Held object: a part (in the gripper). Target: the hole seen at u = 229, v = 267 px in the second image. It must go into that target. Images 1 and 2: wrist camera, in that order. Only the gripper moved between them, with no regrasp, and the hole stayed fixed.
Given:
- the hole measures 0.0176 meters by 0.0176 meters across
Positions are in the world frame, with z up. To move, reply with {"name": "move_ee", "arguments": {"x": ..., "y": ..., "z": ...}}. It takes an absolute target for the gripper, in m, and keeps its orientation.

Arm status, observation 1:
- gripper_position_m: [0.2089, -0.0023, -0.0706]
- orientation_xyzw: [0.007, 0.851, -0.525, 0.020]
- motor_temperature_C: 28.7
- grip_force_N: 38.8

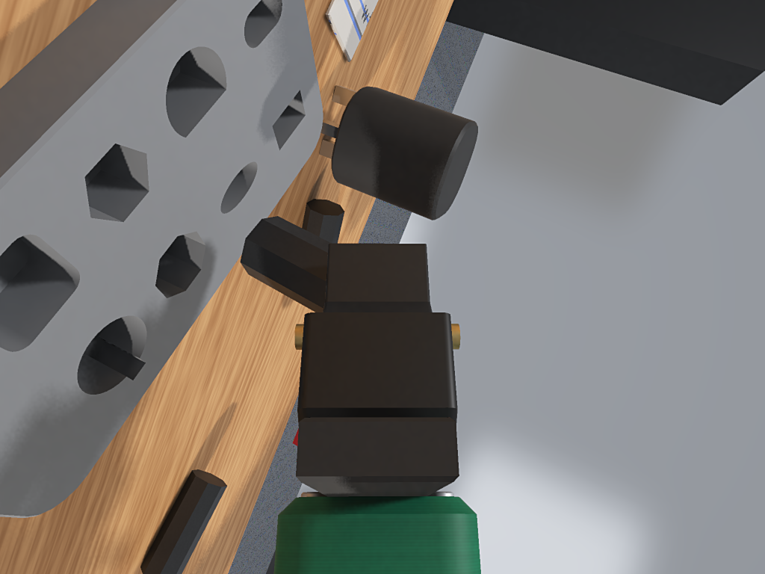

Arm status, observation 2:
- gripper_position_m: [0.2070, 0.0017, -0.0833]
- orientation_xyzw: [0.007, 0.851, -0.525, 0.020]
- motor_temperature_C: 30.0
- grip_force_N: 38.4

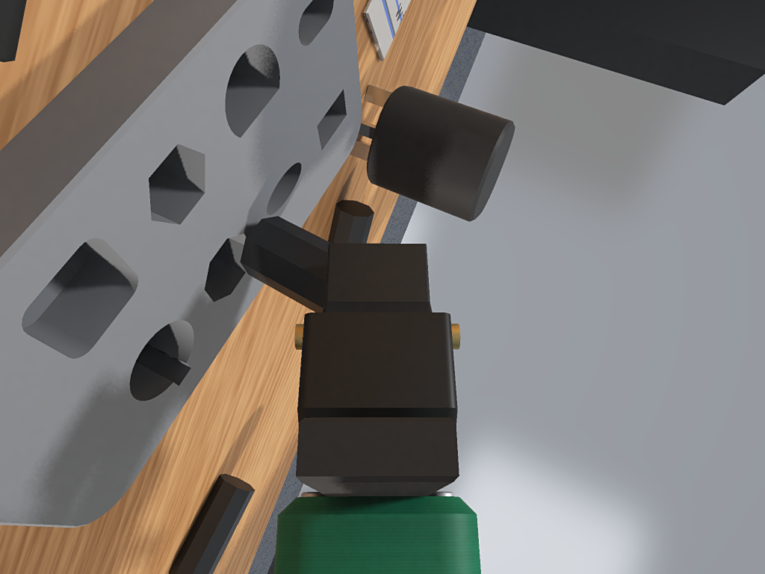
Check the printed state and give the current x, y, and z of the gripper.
[0.2070, 0.0017, -0.0833]

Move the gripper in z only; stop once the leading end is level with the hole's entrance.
{"name": "move_ee", "arguments": {"x": 0.2070, "y": 0.0017, "z": -0.0873}}

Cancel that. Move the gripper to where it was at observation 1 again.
{"name": "move_ee", "arguments": {"x": 0.2089, "y": -0.0023, "z": -0.0706}}

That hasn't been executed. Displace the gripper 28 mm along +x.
{"name": "move_ee", "arguments": {"x": 0.2350, "y": 0.0017, "z": -0.0833}}

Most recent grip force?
38.4 N
